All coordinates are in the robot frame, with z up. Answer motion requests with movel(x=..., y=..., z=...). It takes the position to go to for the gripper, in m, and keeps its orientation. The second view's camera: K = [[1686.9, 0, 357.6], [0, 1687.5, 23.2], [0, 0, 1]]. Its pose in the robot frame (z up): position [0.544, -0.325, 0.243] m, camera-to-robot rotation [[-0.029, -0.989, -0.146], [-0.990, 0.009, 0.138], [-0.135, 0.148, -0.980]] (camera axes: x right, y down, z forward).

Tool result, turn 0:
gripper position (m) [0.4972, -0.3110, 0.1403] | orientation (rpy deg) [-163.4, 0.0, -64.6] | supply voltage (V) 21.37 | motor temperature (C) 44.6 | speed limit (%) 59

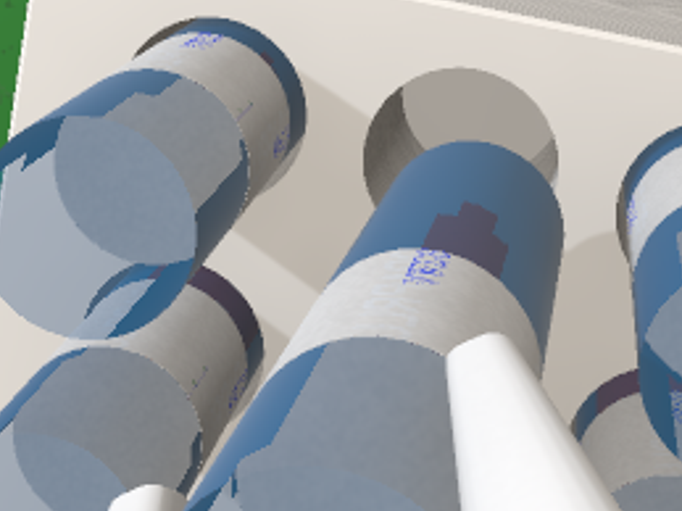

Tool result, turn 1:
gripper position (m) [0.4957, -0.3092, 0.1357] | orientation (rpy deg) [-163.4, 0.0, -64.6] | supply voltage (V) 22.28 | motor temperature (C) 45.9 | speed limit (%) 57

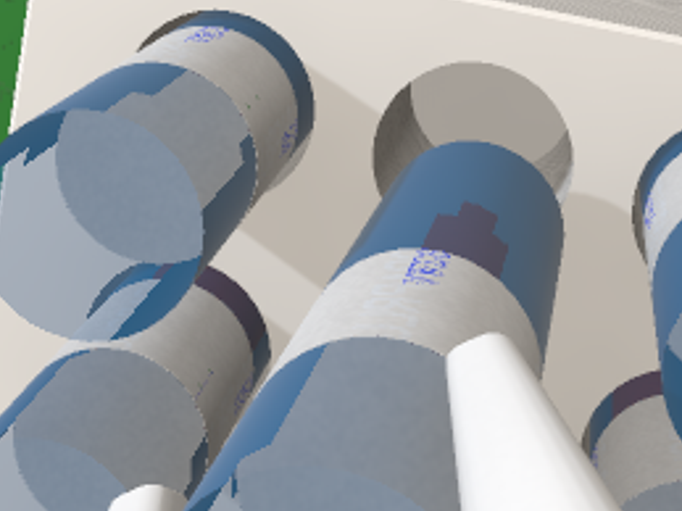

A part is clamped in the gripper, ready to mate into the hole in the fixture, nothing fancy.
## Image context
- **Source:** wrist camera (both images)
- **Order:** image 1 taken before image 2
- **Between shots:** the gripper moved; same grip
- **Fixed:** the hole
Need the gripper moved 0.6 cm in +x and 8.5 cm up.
movel(x=0.5017, y=-0.3092, z=0.2207)
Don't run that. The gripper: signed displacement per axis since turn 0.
[-0.0015, 0.0018, -0.0046]
